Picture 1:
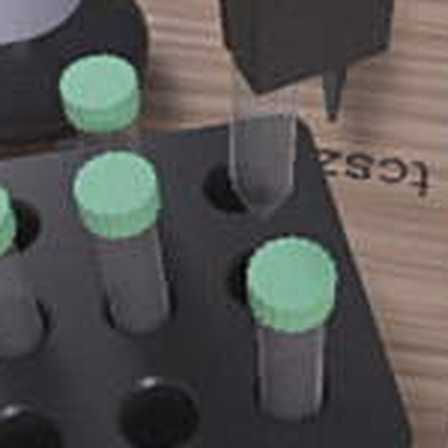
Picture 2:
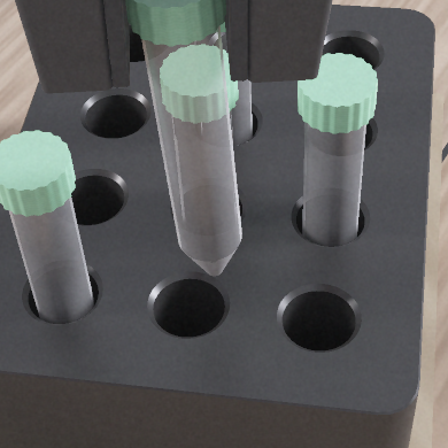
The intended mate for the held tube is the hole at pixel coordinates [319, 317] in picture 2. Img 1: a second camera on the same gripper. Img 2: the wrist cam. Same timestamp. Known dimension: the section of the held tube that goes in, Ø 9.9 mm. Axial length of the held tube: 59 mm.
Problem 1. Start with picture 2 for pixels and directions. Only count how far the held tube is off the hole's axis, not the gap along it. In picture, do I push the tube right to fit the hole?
Yes
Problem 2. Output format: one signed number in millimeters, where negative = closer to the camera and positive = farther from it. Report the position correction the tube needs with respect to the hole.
-1
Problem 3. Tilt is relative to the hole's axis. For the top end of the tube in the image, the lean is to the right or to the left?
left
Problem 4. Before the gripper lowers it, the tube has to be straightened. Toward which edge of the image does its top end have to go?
Right
